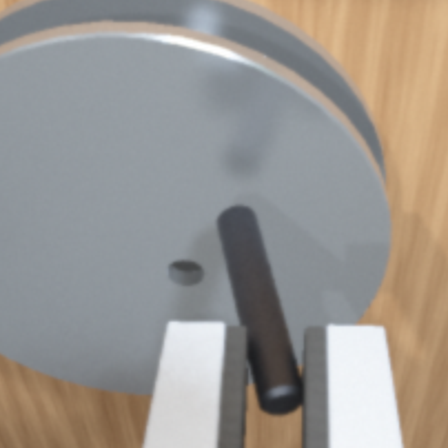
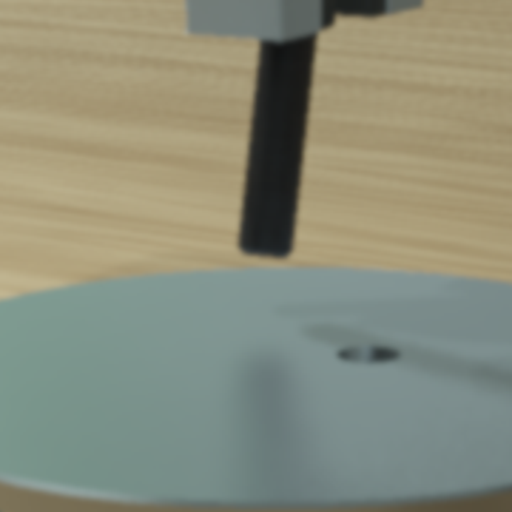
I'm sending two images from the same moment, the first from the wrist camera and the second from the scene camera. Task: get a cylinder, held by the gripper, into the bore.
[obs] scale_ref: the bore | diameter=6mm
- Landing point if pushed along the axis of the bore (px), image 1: (237, 191)
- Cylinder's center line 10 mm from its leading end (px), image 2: (275, 152)
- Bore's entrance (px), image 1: (185, 273)
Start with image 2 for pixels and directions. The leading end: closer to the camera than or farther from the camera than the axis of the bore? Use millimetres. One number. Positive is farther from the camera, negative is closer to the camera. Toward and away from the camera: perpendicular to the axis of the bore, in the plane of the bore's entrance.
16.5
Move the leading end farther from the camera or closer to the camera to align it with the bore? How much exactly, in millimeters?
16.5 mm closer
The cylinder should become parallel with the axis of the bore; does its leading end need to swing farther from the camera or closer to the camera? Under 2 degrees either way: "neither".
Farther
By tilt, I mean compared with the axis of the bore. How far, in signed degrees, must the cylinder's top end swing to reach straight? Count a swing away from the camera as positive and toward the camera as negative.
-11°
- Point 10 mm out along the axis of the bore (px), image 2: (370, 247)
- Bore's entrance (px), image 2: (368, 354)
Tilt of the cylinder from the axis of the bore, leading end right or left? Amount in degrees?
6 degrees left
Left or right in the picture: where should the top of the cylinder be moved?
Left
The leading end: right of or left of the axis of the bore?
Left
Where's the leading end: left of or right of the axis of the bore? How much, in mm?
9.9 mm left
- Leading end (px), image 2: (264, 256)
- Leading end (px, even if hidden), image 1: (235, 217)
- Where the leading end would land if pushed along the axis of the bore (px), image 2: (264, 310)
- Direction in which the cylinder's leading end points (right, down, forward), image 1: [-0.20, -0.81, 0.56]
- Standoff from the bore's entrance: 5.4 mm
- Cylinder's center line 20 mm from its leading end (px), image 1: (264, 329)
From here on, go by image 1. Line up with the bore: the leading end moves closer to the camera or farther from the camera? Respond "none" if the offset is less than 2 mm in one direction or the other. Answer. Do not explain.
Farther
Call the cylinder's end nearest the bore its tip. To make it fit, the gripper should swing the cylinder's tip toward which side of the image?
Right
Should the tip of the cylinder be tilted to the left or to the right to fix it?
The tip should be tilted to the right.
